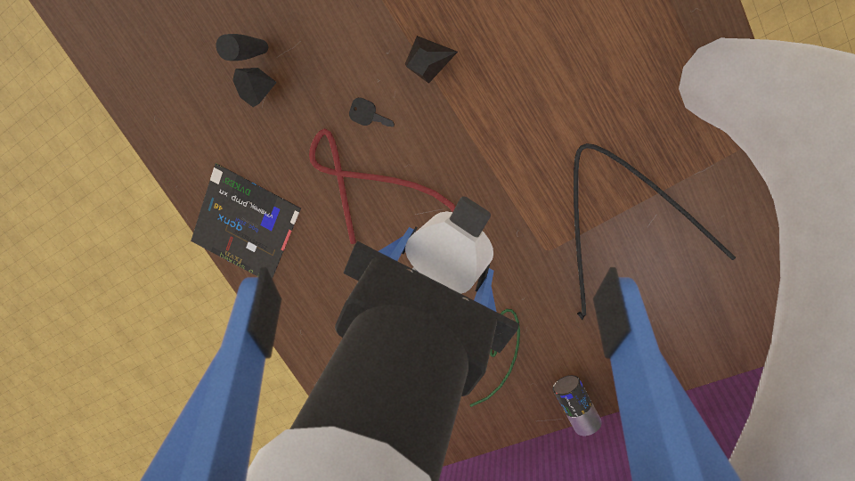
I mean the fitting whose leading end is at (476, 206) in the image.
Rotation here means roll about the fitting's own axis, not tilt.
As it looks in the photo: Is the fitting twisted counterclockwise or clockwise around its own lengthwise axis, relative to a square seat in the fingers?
clockwise

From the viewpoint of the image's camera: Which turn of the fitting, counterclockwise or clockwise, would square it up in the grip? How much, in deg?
counterclockwise, 12 degrees

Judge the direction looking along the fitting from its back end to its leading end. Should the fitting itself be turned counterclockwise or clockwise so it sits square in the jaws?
clockwise

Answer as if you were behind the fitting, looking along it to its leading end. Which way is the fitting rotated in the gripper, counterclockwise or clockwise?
counterclockwise
